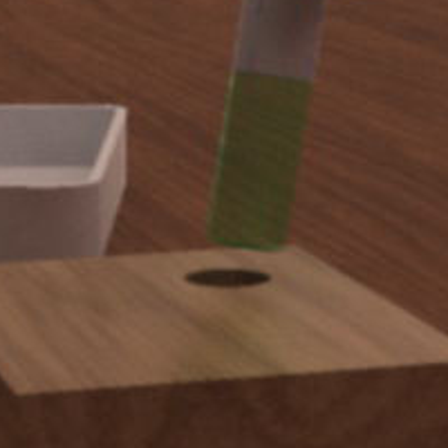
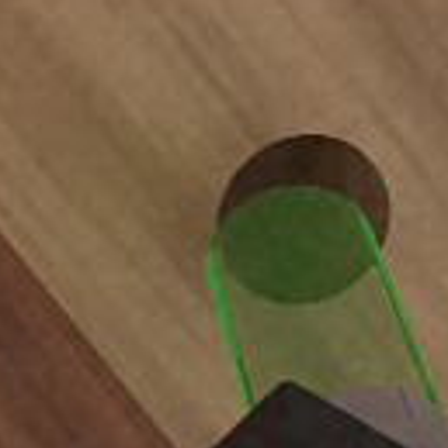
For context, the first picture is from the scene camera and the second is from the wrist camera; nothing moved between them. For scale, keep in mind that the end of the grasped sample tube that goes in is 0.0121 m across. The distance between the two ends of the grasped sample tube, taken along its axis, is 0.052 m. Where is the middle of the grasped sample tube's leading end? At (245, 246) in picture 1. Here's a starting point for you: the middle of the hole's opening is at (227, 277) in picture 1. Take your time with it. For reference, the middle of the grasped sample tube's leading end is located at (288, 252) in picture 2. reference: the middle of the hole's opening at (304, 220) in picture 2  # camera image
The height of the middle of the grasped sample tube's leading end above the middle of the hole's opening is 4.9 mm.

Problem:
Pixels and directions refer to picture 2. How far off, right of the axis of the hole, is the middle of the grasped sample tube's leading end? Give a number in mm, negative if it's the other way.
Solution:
-3

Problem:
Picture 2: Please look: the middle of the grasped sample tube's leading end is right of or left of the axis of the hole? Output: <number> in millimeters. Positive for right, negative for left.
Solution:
-3

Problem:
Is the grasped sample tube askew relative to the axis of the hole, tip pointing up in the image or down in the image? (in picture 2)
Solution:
up

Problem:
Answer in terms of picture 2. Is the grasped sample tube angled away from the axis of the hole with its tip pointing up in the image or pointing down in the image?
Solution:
up

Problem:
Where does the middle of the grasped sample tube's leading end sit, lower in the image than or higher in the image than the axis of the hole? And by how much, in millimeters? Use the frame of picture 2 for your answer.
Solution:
0 mm
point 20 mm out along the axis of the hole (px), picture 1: (228, 146)
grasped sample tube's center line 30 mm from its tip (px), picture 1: (277, 46)
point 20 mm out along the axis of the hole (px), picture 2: (391, 322)
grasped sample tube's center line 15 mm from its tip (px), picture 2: (330, 371)
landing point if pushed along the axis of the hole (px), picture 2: (270, 228)
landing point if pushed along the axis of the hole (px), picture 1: (244, 278)
